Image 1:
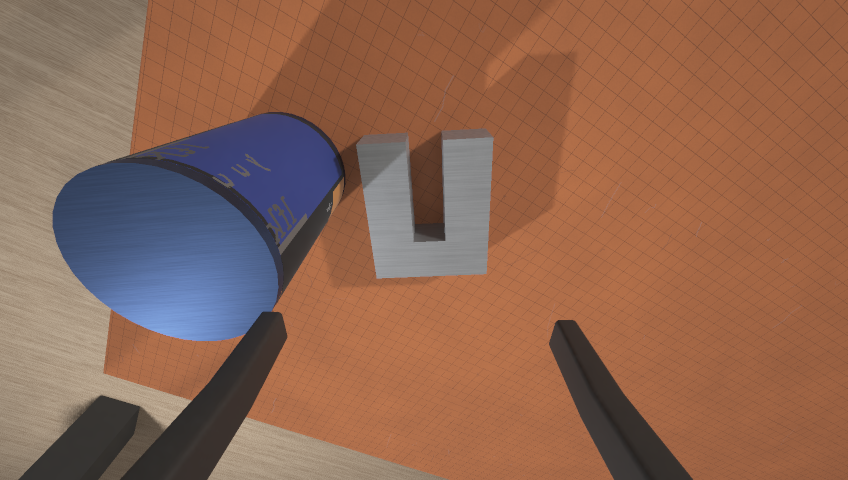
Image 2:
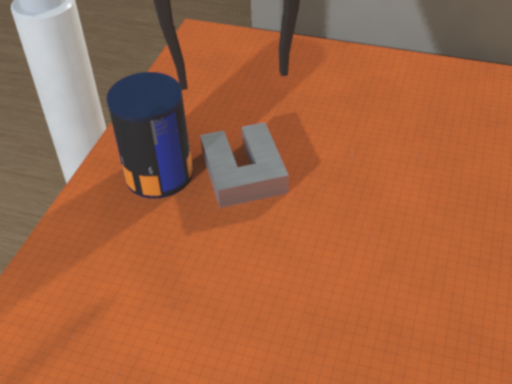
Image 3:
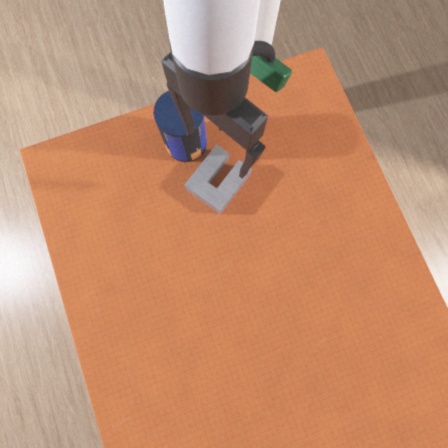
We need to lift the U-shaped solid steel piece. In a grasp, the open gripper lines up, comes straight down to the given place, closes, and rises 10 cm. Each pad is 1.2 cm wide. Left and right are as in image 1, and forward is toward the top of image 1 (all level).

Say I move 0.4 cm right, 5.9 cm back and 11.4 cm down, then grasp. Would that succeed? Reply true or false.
false
